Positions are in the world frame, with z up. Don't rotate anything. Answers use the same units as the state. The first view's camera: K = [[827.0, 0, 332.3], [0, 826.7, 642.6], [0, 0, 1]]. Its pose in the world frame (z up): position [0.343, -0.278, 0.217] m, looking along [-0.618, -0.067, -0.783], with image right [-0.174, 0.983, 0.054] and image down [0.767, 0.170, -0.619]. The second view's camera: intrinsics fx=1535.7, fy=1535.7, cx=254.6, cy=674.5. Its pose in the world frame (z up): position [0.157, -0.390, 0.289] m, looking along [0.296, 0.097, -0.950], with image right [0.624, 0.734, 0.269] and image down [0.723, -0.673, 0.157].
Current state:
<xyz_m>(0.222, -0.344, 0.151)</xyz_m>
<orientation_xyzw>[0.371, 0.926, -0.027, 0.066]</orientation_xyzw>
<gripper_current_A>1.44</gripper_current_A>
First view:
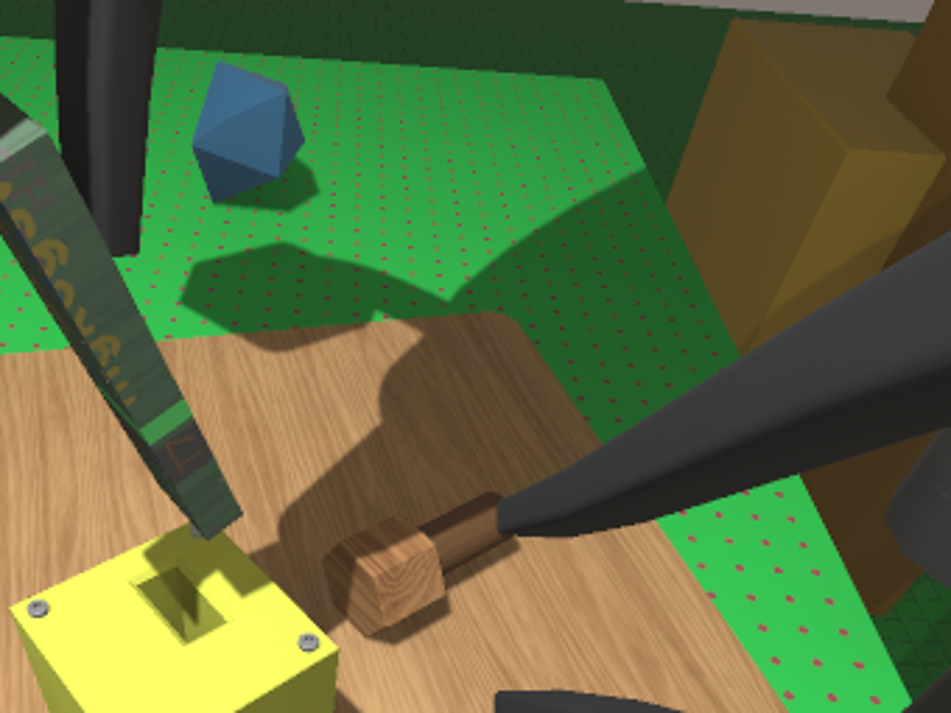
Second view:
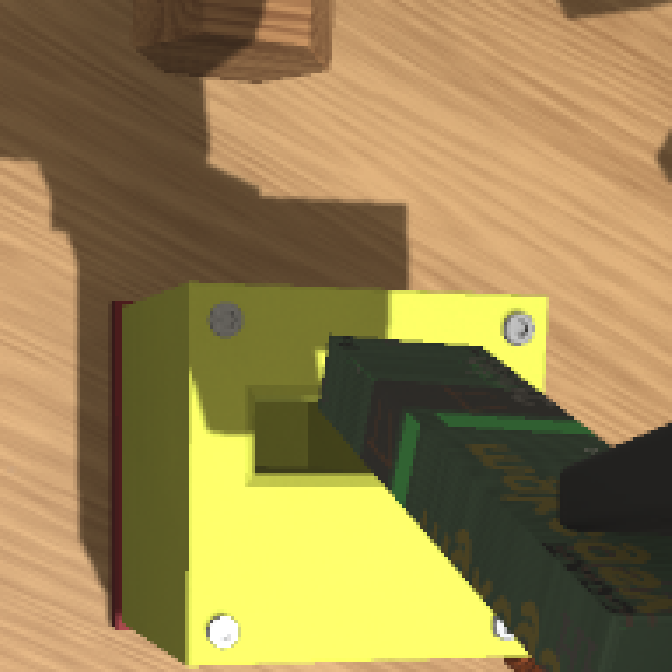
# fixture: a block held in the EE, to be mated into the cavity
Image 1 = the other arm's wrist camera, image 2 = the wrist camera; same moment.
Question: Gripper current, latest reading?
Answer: 1.44 A
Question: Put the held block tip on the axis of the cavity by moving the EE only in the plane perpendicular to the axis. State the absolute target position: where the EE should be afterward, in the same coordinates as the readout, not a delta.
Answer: (0.228, -0.350, 0.151)
